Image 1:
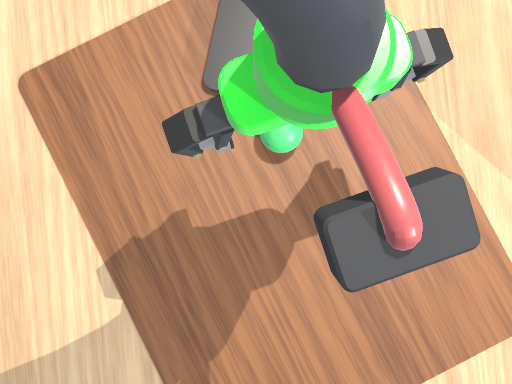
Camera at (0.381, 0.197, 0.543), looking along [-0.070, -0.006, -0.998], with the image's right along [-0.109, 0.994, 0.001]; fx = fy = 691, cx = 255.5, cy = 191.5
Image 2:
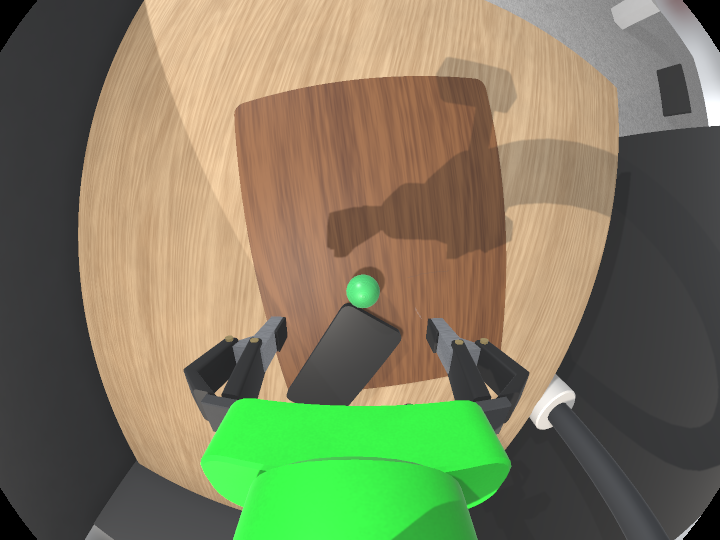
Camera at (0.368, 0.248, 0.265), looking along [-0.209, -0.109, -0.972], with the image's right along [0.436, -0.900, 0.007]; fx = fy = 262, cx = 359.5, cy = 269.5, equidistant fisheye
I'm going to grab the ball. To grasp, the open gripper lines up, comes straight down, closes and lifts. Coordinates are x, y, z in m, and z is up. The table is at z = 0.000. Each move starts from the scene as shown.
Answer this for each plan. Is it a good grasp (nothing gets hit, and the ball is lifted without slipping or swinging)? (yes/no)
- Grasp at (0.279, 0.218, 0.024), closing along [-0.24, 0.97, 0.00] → no
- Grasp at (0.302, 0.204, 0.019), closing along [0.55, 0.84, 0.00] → yes
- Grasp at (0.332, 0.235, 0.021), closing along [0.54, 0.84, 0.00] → no
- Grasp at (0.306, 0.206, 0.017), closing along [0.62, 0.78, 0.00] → yes
